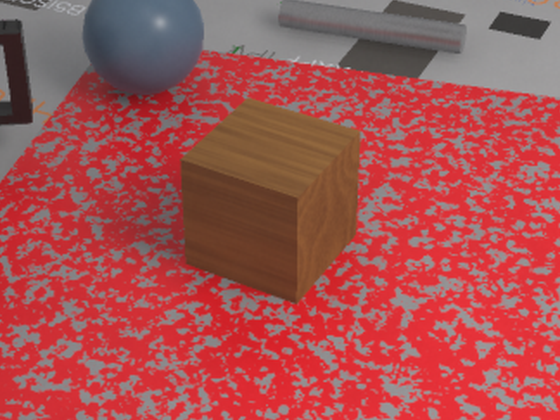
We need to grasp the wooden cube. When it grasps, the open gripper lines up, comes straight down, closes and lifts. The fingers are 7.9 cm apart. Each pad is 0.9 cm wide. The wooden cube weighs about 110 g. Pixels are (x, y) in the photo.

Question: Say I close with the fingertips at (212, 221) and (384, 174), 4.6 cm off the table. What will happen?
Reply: It slips out as the fingers close.
